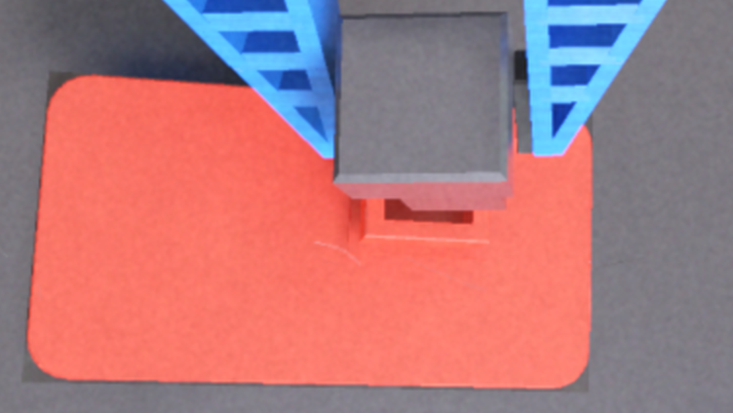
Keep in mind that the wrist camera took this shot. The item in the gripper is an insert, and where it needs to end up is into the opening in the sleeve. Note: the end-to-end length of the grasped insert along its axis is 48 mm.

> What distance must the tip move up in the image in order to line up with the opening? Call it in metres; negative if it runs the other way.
-0.0008
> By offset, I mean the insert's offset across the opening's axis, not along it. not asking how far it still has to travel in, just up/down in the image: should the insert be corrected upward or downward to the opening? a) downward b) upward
a
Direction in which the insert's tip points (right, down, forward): [0.06, 0.16, 0.99]
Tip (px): [460, 164]
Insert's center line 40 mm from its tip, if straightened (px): [512, 117]
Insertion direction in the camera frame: [-0.22, 0.13, 0.97]
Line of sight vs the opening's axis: 12.1°
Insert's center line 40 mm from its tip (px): [428, 108]
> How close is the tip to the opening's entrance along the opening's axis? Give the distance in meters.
Unclear when looking along the axis: roughly 0.0080 to 0.0280 m. A side view would help.
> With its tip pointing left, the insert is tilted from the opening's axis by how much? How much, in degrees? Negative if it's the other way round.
-16.3
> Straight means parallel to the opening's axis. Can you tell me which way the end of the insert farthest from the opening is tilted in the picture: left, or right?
Left
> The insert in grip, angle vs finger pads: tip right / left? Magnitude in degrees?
0.0°
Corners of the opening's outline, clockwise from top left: [387, 130], [475, 136], [473, 224], [383, 220]
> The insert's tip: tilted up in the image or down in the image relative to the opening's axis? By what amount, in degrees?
Down, 1.4°
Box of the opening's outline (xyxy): [383, 130, 475, 224]
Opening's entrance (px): [430, 177]
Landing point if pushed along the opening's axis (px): [448, 174]
